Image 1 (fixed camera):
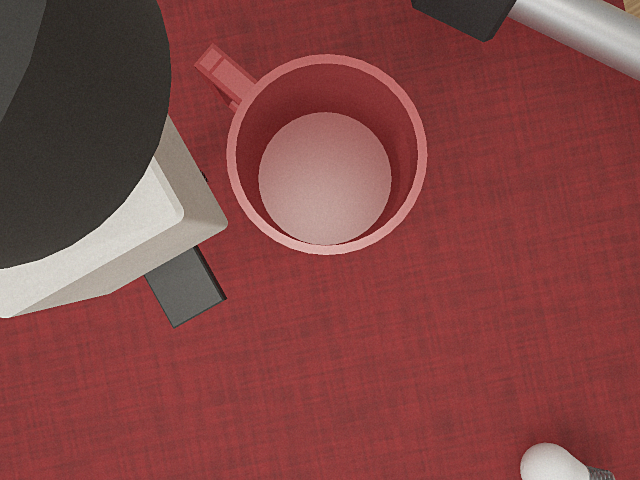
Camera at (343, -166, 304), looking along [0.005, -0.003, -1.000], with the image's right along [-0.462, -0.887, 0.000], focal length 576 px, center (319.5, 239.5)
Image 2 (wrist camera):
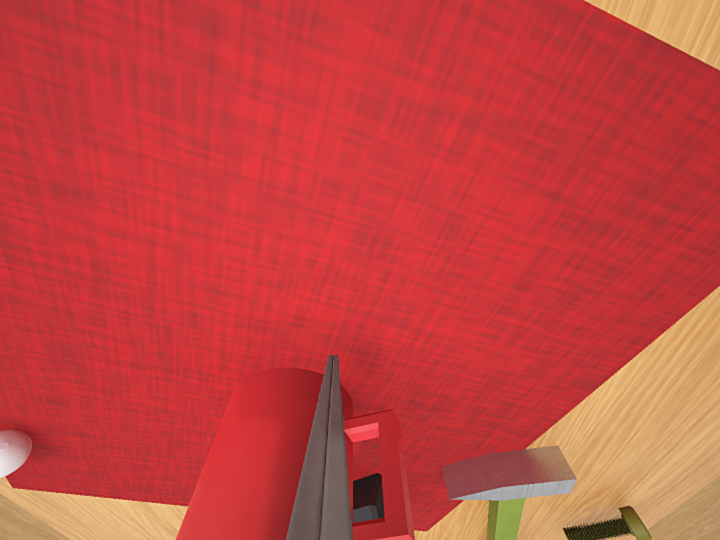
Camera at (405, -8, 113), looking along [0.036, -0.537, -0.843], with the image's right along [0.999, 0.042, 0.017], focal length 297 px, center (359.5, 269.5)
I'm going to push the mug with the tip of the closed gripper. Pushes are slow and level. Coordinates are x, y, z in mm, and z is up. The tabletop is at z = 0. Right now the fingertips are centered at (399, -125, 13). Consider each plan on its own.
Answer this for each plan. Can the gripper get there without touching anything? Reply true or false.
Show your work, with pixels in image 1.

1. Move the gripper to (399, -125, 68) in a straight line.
Path of the gripper's tip: (196, 183) to (168, 169)
Height above the table: 13 mm to 68 mm
Nothing is in the way.
Answer: true

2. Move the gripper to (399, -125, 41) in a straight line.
Path of the gripper's tip: (196, 183) to (184, 176)
Height above the table: 13 mm to 41 mm
Nothing is in the way.
Answer: true

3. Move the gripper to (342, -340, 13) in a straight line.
Path of the gripper's tip: (196, 183) to (626, 86)
Height above the table: 13 mm to 13 mm
After 18 mm, a finger hits the mug at (228, 164).
Answer: false

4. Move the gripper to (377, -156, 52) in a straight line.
Path of the gripper's tip: (196, 183) to (264, 186)
Height above the table: 13 mm to 52 mm
After 28 mm, a finger hits the mug at (230, 178).
Answer: false
